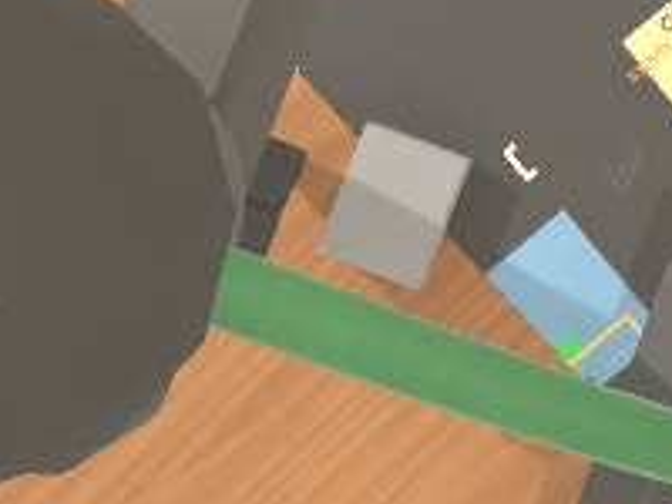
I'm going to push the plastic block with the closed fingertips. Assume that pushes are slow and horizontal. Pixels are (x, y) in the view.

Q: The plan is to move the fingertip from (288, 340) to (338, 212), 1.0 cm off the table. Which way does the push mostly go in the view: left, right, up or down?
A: up

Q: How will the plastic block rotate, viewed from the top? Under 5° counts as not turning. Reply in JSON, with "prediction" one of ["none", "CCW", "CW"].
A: {"prediction": "CW"}
